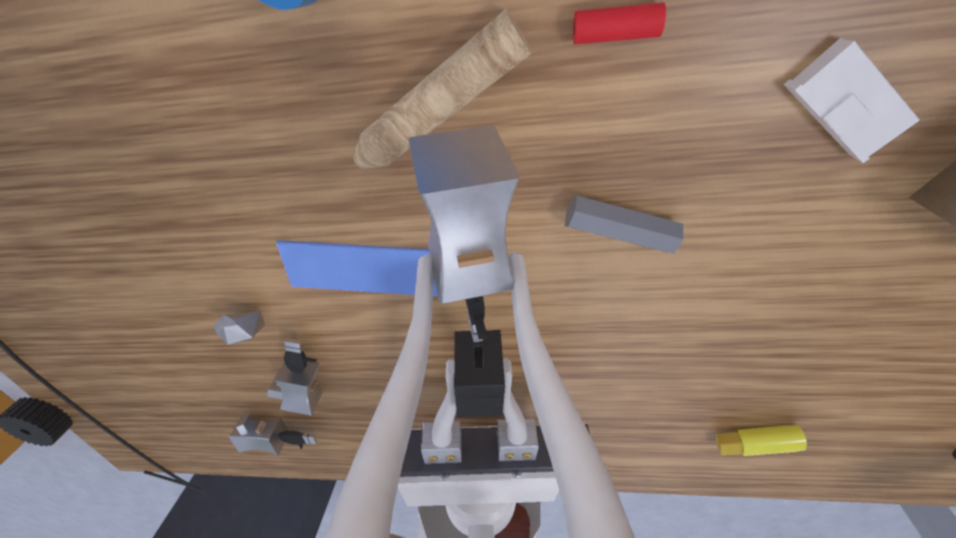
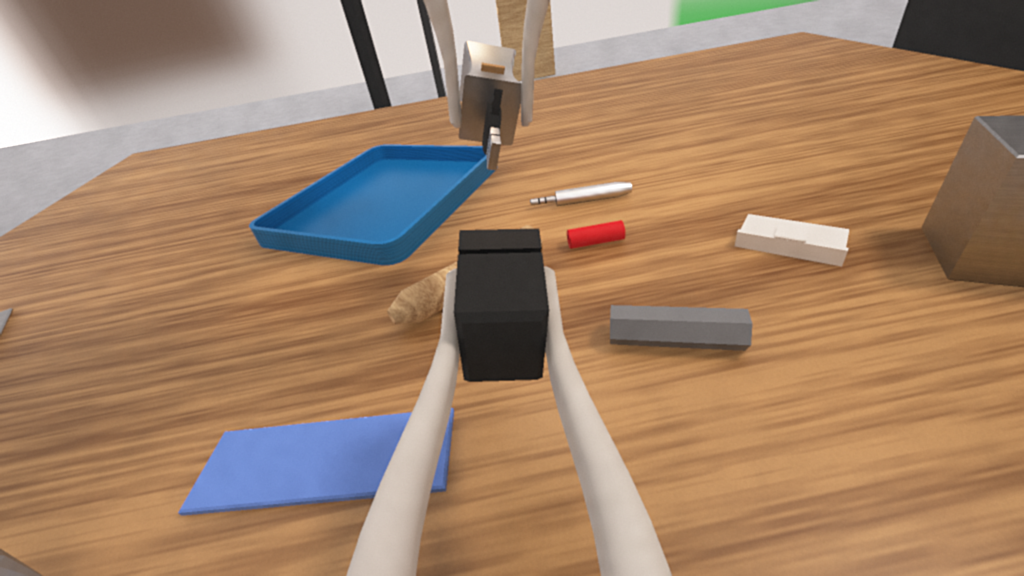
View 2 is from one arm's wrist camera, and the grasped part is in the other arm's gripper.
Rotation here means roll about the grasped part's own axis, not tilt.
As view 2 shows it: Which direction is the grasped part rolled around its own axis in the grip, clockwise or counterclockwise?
clockwise

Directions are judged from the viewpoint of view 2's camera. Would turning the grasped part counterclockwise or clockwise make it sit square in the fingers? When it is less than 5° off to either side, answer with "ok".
counterclockwise

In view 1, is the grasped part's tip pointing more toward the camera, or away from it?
away
